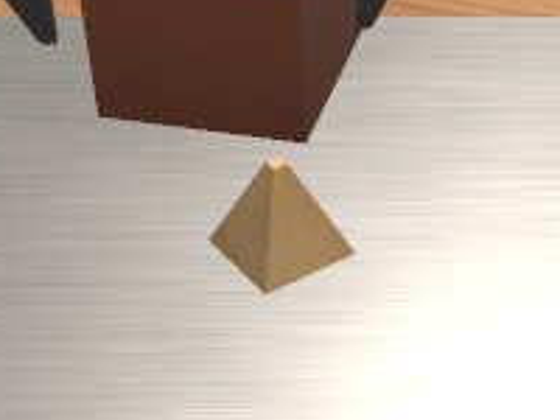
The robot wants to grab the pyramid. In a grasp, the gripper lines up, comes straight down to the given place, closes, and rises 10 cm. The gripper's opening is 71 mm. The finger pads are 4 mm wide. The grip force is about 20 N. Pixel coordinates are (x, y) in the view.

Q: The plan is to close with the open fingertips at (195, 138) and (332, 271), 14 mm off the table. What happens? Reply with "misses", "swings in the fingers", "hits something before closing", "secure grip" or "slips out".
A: secure grip
